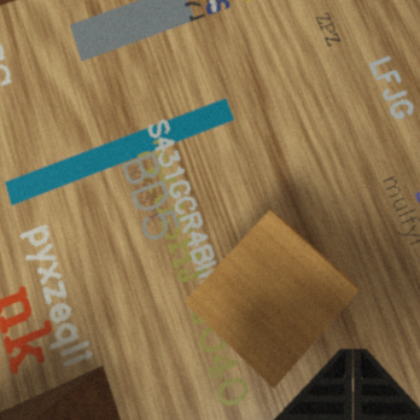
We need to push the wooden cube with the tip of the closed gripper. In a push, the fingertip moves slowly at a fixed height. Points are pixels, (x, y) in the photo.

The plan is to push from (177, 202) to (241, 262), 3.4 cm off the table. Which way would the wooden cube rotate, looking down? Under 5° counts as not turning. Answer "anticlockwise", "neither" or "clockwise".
neither
